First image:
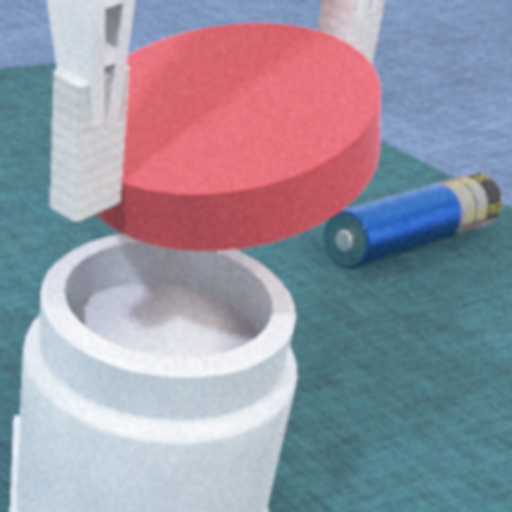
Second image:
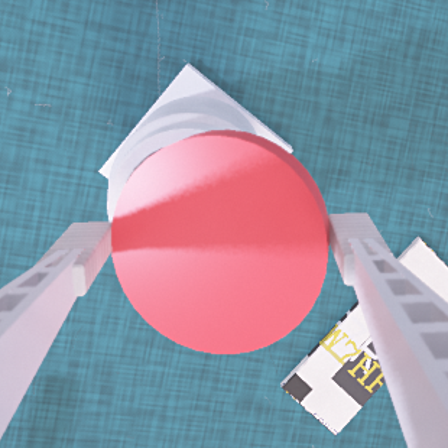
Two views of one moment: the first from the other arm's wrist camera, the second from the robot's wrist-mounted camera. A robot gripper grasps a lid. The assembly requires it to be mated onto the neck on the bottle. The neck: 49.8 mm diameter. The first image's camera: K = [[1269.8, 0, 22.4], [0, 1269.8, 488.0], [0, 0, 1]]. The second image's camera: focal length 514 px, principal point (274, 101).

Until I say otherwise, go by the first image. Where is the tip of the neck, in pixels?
(168, 295)

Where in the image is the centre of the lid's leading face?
(227, 160)

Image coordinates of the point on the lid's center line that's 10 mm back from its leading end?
(223, 113)

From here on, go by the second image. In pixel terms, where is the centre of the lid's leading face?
(227, 230)

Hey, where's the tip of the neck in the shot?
(186, 206)

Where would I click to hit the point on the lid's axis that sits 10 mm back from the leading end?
(218, 243)

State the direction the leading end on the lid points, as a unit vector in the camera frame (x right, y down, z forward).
[0.15, -0.07, 0.99]

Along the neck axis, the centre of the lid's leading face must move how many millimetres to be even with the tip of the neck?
24.5 mm

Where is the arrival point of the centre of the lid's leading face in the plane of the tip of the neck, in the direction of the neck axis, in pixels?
(227, 200)

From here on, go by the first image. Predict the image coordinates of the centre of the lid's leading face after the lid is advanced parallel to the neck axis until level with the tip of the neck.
(209, 271)

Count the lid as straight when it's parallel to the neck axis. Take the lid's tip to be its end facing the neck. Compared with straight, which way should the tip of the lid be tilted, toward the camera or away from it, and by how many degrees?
Toward the camera, 8°

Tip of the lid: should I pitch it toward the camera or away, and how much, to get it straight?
Toward, 8°

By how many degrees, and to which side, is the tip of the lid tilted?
12° to the right

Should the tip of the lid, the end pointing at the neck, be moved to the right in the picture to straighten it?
No

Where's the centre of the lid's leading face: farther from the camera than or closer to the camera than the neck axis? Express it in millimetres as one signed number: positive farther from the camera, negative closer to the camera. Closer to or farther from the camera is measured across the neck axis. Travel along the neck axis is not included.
10.8

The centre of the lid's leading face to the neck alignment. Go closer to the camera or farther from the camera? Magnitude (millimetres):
Closer, 10.8 mm

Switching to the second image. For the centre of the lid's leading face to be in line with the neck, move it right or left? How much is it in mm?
Left, 12.6 mm

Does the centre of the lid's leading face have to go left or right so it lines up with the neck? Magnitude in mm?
Left, 12.6 mm
